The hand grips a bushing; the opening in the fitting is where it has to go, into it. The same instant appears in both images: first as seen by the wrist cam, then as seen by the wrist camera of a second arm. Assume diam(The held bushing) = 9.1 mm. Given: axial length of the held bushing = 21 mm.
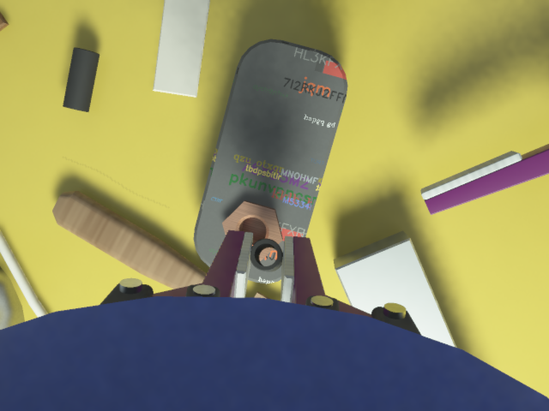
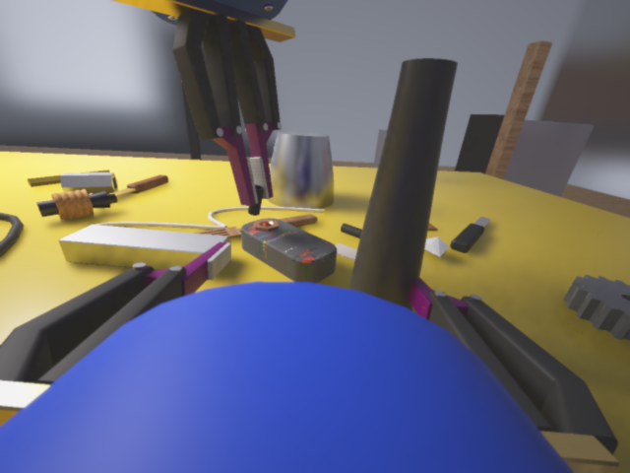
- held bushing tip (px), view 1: (269, 257)
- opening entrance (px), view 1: (252, 231)
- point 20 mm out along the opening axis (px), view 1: (244, 242)
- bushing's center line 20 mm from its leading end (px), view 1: (266, 254)
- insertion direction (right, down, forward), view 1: [0.08, -0.11, 0.99]
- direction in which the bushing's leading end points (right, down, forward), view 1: [0.04, 0.13, 0.99]
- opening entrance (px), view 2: (266, 223)
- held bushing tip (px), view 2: (253, 212)
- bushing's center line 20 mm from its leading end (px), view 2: (257, 189)
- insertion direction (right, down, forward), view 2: [-0.07, 0.91, 0.42]
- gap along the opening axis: 9.7 mm
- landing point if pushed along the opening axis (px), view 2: (254, 224)
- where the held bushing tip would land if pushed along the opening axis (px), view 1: (271, 251)

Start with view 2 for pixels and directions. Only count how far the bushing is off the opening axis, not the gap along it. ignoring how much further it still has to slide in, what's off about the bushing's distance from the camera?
it's too close

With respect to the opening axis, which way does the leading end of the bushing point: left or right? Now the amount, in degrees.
left, 10°

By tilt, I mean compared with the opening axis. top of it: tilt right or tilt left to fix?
left

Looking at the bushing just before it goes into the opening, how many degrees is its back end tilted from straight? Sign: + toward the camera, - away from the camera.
+10°

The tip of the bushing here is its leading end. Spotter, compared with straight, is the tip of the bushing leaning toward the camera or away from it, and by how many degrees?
Away from the camera, 10°

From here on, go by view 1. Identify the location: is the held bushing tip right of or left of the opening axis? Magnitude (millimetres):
right, 6.6 mm

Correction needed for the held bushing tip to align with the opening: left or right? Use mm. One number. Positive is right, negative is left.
-6.6

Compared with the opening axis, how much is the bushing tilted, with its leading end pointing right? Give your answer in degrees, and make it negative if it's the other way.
-2

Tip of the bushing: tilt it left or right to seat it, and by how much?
Right by 2°
